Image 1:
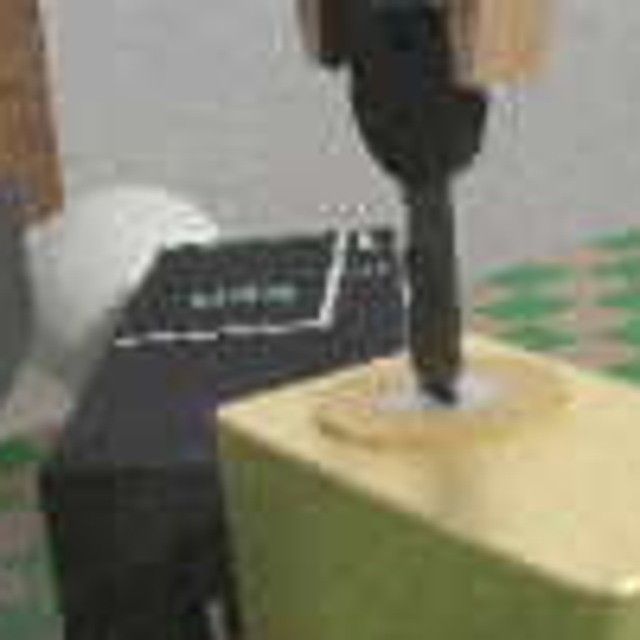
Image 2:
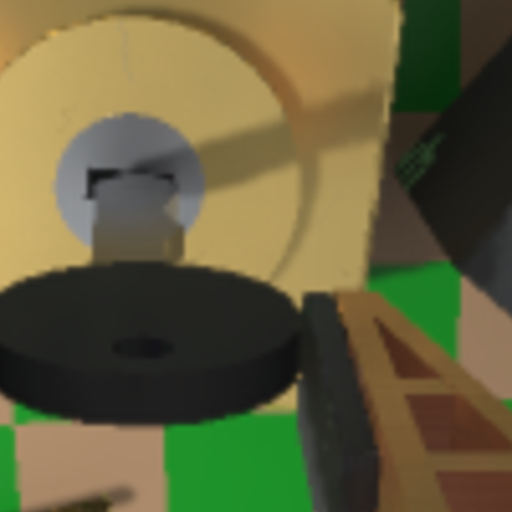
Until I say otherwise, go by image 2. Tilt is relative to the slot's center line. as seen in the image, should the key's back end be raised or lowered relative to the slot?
it should be raised.

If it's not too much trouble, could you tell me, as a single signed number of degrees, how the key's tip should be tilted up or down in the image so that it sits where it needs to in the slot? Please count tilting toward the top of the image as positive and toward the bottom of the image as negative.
-2°

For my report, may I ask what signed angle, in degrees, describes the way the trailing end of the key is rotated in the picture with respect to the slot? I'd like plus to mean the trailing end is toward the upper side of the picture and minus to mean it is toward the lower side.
-2°

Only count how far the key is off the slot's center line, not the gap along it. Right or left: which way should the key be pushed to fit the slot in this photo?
It should be pushed to the left.

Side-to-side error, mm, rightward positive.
0.8 mm

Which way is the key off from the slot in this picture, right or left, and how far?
Right, 0.8 mm
